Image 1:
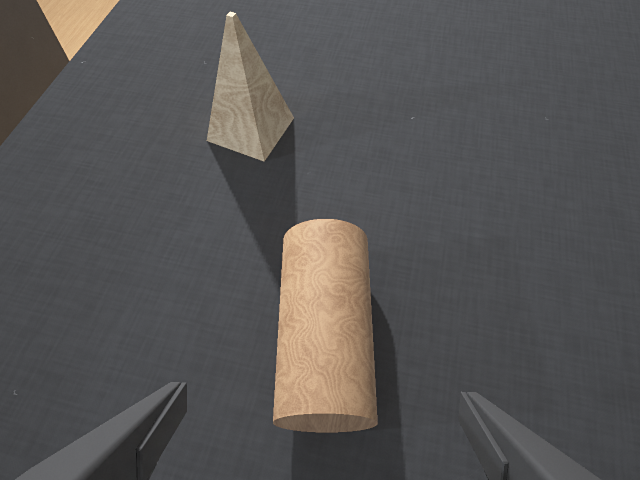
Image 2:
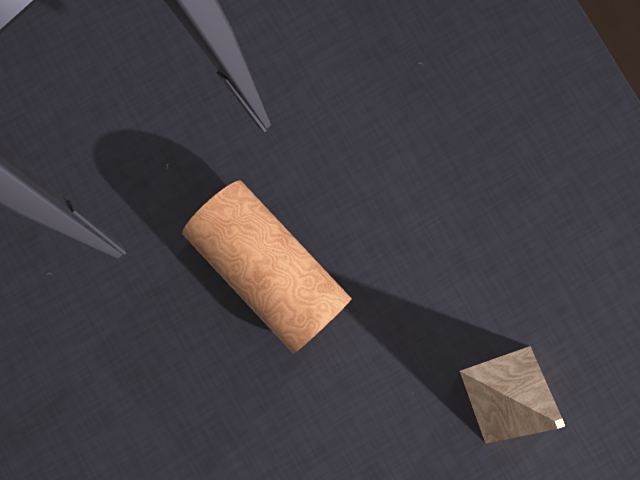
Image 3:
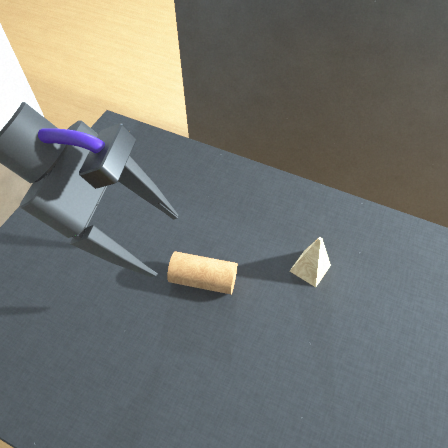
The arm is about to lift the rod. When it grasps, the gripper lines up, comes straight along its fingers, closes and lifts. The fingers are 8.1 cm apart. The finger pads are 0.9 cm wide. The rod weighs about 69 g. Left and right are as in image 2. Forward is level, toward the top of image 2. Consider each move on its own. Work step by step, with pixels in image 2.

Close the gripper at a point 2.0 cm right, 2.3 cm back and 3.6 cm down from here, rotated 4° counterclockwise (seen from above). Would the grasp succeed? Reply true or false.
Open fingertips: [187, 302] and [301, 186]
Their height above the table: 3.8 cm
Way in: clear.
The fingers overlap it by 0.9 cm from their tips.
They meet a corner or a slope.
That's too steep for friction to hold.
Answer: false

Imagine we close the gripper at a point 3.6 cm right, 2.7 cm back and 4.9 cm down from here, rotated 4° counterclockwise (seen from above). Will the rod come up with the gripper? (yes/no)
Open fingertips: [224, 308] and [332, 197]
Their height above the table: 2.4 cm
Way in: clear.
The fingers overlap it by 2.6 cm from their tips.
Width at the pads: 4.1 cm
Once gripped, the pads press on it about 5° from head-on.
Weight: about 69 g
Center of mass: [267, 266]
The pads can hold that.
Answer: yes
